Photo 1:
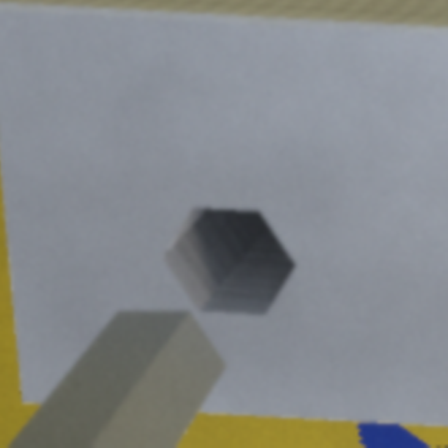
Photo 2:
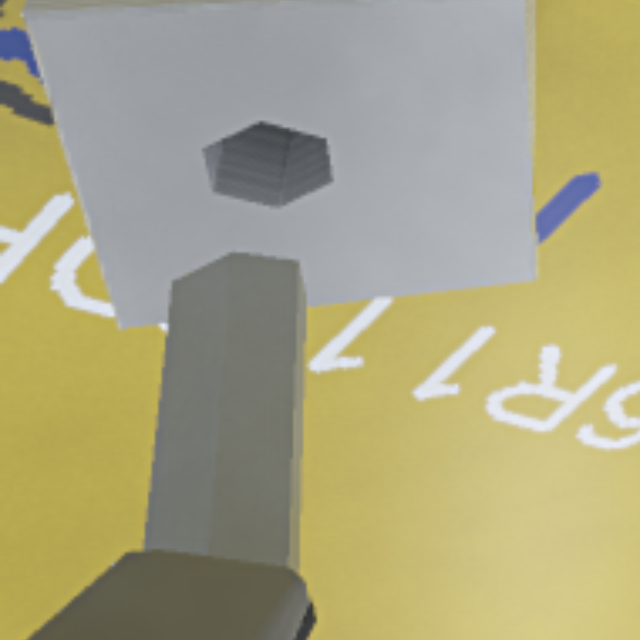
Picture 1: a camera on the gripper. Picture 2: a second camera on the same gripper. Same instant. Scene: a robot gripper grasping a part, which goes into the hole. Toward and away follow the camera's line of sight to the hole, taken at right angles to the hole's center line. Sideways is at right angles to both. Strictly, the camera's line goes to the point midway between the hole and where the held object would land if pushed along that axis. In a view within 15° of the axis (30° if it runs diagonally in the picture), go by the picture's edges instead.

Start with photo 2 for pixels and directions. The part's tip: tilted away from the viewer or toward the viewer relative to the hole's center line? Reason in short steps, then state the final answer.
If it were straight, the part would be seen about 50° from end-on
It's seen about 55° from end-on
Its tail end leans 55 - 50 = 5° away from the viewer, so its tip points toward the viewer
Final answer: toward
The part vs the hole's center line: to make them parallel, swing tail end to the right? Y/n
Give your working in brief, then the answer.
Tip at (242, 282)
10 mm back along its center line: (233, 404)
If it were straight, that would be at (218, 398)
The difference has a component of 16.9 px to the right
At about 16.94 px/mm, that's 16.9 / 16.94 = 1.0 mm
Its tail end leans asin(1.0 / 10) = 6° that way, so its tip points to the left
Final answer: no
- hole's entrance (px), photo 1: (229, 261)
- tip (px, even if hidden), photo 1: (159, 361)
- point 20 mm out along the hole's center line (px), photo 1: (79, 442)
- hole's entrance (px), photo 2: (269, 165)
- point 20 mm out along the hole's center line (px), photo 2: (227, 376)
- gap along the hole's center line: 11.3 mm
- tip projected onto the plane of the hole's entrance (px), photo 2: (264, 170)
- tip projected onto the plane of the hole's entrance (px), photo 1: (236, 266)
